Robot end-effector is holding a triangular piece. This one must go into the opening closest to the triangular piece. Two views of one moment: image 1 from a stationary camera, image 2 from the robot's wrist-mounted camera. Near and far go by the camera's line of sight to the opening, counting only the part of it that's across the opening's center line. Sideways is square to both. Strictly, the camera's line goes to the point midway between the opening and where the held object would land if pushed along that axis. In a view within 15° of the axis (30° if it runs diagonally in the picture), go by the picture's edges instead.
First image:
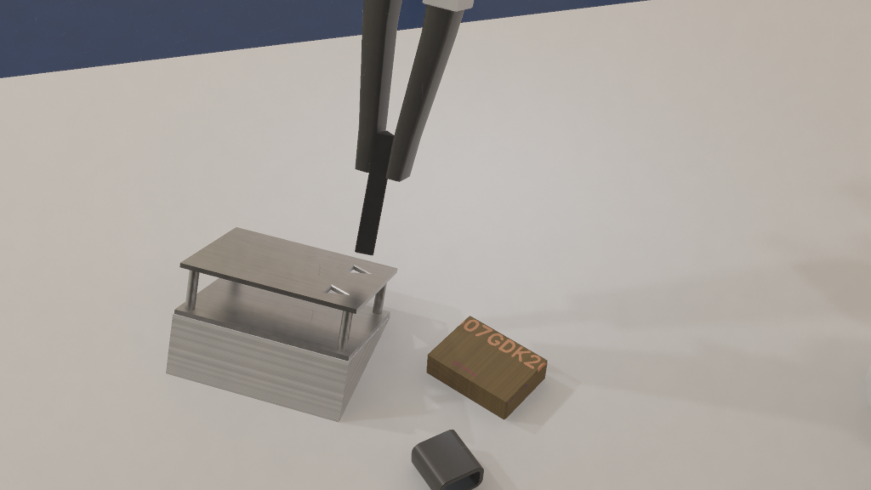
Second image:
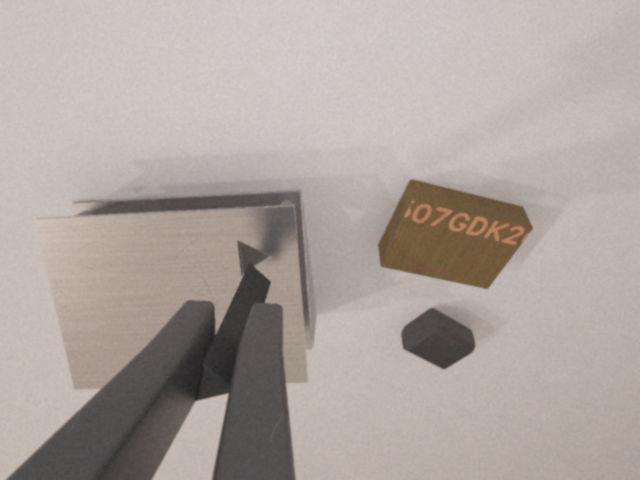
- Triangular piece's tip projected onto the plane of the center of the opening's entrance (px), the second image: (260, 265)
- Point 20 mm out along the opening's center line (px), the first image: (362, 232)
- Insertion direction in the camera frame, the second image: [0.04, -0.29, 0.95]

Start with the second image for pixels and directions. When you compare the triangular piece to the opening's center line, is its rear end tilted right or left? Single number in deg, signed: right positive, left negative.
+1

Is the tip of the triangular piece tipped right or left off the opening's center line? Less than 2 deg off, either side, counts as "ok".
ok

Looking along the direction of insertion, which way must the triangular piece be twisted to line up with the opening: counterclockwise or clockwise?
counterclockwise

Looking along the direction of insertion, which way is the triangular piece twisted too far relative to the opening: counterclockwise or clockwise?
clockwise
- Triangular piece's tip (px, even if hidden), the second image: (255, 277)

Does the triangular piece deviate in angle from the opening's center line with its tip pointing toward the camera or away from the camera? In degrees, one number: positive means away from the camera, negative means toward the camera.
+1
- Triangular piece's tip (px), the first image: (364, 252)
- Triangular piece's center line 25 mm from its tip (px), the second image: (242, 309)
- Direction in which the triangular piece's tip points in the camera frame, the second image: [0.02, -0.29, 0.96]

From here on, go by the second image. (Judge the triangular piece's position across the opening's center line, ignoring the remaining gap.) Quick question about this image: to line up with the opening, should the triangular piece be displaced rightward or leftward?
It should be displaced leftward.

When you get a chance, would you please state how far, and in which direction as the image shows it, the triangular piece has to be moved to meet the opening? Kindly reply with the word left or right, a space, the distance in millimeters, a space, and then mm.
left 4.3 mm
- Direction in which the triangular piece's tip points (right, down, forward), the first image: [-0.19, 0.93, 0.32]
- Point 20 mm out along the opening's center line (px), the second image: (239, 278)
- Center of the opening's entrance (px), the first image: (356, 270)
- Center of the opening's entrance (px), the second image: (250, 257)
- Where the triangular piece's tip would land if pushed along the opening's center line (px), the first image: (360, 273)
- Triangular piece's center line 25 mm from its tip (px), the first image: (373, 205)
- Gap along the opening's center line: 11.1 mm

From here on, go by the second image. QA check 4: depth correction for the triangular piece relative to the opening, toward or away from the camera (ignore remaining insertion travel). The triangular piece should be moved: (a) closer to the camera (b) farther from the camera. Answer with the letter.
a

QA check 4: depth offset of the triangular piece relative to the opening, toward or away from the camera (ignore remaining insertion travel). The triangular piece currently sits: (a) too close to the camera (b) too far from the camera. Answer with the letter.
b
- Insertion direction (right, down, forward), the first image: [-0.17, 0.93, 0.31]

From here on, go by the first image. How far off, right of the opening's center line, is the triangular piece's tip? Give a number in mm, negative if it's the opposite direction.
+2.3

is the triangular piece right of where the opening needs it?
yes

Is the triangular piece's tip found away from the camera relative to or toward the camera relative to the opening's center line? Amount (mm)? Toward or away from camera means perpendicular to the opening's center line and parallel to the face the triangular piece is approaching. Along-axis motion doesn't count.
Toward, 3.8 mm

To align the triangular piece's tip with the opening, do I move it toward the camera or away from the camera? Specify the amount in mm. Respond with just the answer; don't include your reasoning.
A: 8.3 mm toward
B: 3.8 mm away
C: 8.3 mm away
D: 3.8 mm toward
B
